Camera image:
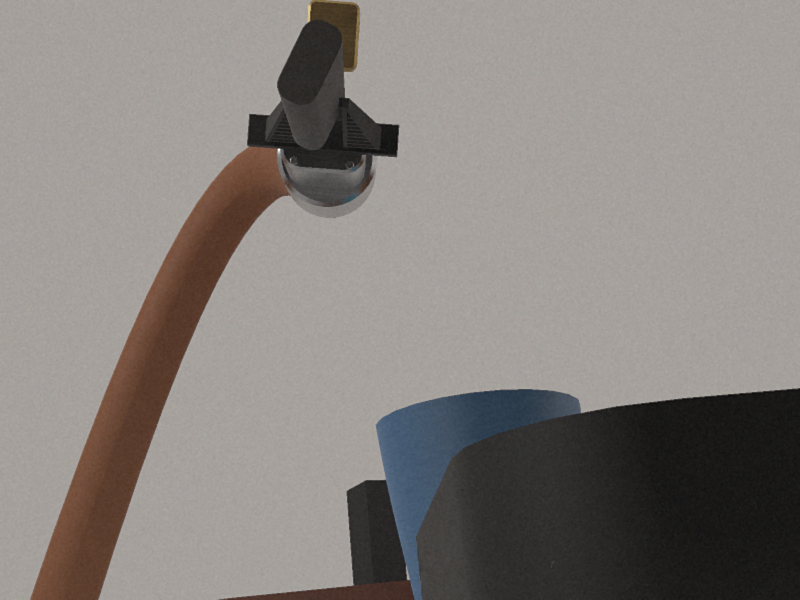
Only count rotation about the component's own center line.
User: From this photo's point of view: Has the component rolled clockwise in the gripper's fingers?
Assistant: yes
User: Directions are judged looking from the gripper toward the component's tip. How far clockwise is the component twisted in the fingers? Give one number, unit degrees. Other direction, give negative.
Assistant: -22
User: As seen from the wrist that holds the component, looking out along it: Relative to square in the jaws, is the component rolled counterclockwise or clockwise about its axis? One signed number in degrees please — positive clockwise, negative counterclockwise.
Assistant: -22
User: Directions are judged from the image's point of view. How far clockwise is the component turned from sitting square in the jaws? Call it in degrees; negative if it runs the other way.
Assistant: 22
